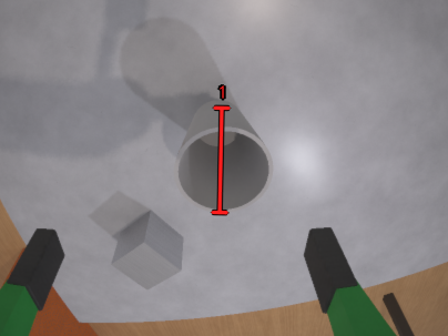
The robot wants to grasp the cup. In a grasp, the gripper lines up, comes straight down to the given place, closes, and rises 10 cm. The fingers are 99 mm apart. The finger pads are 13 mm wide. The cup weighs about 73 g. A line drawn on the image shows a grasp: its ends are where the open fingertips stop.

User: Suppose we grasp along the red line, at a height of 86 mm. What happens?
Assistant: It's held firmly, and lifts cleanly.
